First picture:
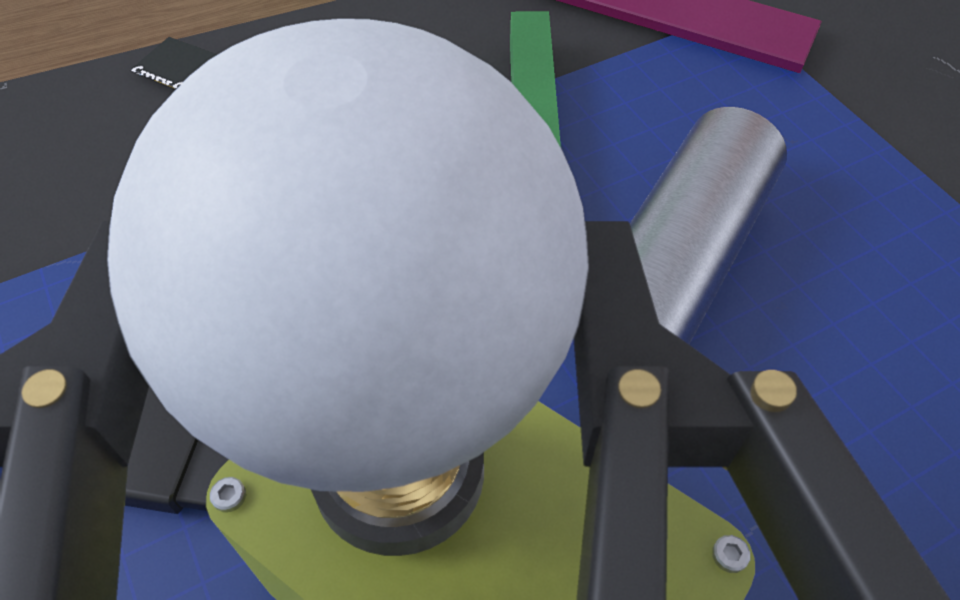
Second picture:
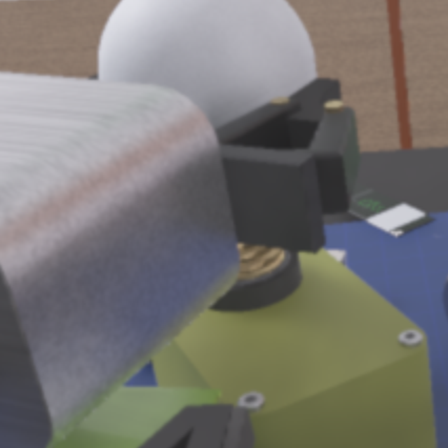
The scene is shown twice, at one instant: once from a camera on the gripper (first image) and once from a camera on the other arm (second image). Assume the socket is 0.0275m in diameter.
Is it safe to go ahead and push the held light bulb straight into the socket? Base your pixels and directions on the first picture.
Yes. It's lined up and straight, so guide it straight in.
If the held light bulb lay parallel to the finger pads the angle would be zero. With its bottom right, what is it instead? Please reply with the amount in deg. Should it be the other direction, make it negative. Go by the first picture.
-1
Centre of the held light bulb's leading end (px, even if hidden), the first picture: (394, 454)
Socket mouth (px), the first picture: (395, 454)
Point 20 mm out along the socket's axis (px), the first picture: (385, 405)
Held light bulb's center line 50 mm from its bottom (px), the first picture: (366, 301)
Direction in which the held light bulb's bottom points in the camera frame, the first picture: [-0.01, 0.57, 0.82]
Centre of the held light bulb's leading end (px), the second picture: (243, 261)
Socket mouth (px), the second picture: (243, 262)
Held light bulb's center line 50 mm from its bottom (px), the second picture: (215, 105)
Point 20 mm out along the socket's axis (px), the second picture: (232, 202)
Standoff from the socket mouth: 0.3 mm
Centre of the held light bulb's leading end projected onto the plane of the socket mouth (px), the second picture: (243, 262)
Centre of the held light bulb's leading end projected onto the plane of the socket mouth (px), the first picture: (394, 454)
